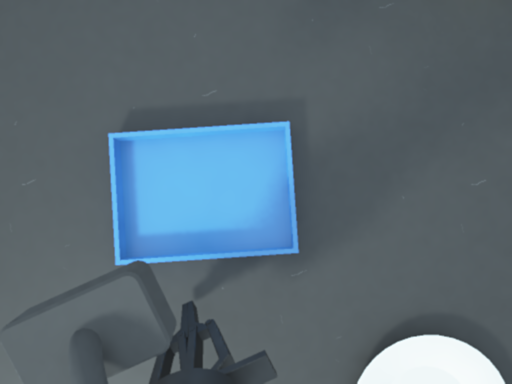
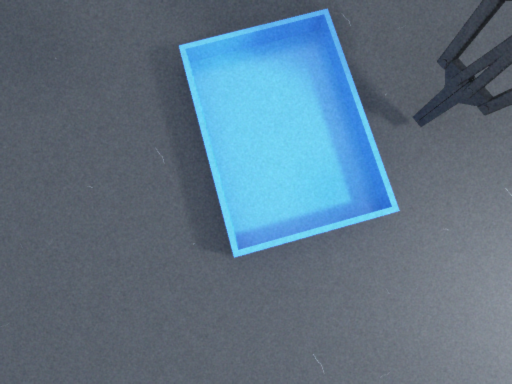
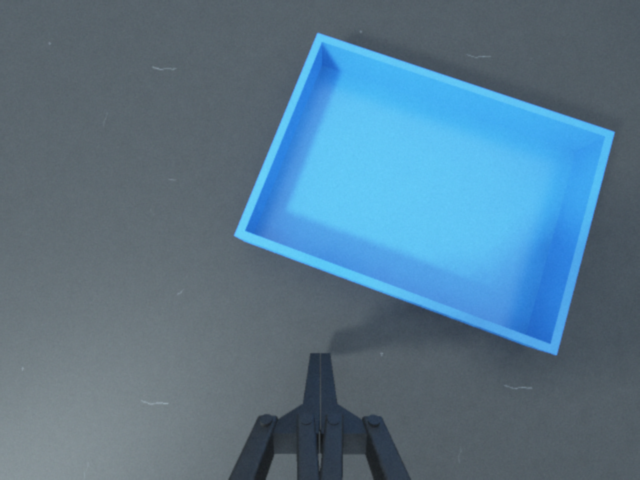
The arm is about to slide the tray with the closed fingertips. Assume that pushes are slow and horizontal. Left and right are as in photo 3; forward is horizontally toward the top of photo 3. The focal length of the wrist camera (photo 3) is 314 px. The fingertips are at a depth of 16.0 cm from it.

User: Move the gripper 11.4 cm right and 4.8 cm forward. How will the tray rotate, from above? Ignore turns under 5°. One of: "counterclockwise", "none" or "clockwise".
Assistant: counterclockwise

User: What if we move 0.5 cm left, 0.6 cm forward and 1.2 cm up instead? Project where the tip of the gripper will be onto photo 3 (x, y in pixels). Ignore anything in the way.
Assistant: (310, 354)
